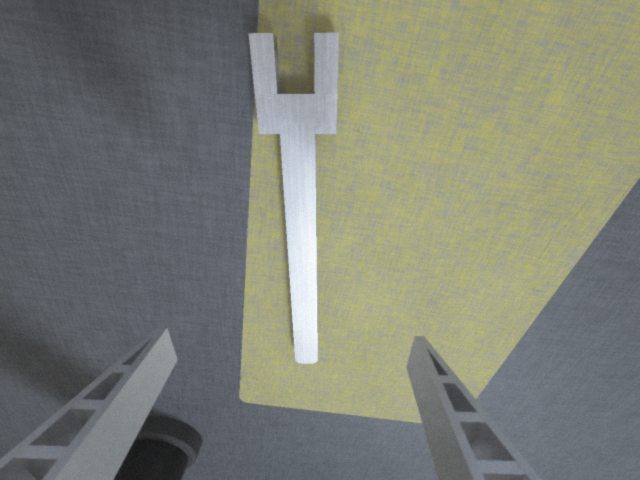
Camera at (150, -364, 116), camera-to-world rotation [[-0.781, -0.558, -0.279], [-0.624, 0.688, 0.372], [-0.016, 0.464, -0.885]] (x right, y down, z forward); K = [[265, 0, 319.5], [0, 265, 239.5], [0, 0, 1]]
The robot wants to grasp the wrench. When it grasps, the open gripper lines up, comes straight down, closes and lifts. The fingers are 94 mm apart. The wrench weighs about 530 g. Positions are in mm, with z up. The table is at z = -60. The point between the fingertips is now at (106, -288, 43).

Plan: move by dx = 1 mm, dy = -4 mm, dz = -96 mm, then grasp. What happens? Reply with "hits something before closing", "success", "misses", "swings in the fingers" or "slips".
success
